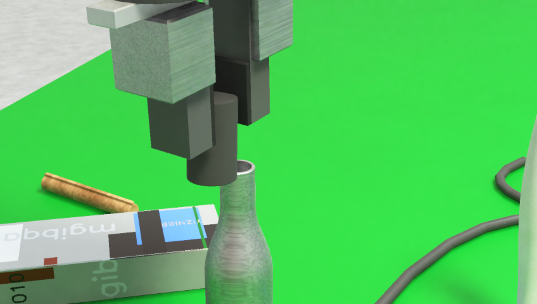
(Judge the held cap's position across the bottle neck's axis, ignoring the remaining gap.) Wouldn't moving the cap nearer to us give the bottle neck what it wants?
No

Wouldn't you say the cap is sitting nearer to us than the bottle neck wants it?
Yes

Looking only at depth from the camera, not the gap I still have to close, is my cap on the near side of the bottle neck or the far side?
It's on the near side.

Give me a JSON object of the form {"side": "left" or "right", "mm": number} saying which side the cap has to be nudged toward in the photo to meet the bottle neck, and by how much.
{"side": "right", "mm": 9.8}

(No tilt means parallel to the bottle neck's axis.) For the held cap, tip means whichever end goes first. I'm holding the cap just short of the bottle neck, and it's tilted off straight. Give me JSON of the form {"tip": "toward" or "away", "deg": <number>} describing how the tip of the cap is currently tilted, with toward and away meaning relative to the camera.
{"tip": "toward", "deg": 4}

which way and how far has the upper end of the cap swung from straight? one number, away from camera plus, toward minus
+4°

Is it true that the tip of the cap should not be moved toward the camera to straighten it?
Yes
